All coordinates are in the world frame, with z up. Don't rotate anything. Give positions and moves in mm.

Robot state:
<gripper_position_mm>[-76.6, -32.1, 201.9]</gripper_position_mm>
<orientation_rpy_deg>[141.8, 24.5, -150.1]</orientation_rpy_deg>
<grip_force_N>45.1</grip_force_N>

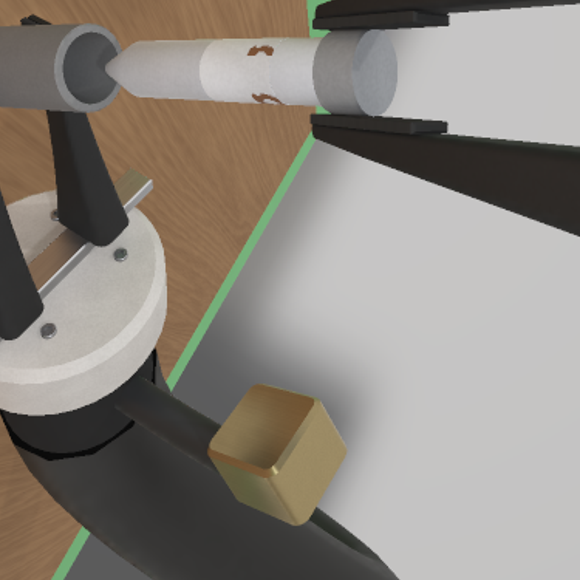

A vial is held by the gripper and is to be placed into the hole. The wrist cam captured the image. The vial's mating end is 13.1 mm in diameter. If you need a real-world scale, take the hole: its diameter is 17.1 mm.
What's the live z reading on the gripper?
201.9
